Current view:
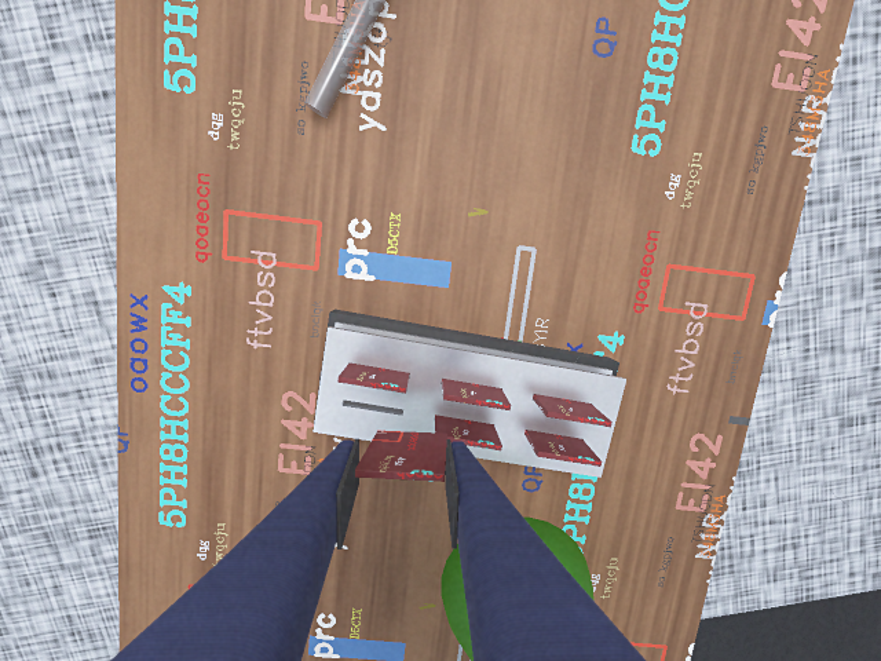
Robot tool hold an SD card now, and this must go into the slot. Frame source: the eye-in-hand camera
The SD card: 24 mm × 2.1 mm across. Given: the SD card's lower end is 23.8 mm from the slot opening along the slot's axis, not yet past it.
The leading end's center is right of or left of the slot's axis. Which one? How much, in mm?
right, 16.5 mm

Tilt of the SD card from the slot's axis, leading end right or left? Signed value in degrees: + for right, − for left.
5

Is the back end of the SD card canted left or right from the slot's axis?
left

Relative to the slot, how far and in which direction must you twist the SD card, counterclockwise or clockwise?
Twist it 9° clockwise.

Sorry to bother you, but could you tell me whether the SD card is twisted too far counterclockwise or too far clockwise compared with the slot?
Counterclockwise

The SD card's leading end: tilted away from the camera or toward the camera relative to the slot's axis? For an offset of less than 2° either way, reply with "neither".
away

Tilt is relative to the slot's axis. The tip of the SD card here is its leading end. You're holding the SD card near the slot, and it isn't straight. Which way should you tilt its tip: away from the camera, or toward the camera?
toward
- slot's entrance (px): [372, 407]
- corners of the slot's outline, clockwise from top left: [342, 399], [403, 409], [402, 415], [341, 405]
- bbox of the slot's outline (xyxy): [341, 399, 403, 415]
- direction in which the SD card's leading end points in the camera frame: [0.04, -0.09, 0.99]
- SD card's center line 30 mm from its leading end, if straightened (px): [408, 480]
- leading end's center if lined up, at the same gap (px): [363, 431]
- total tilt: 6°
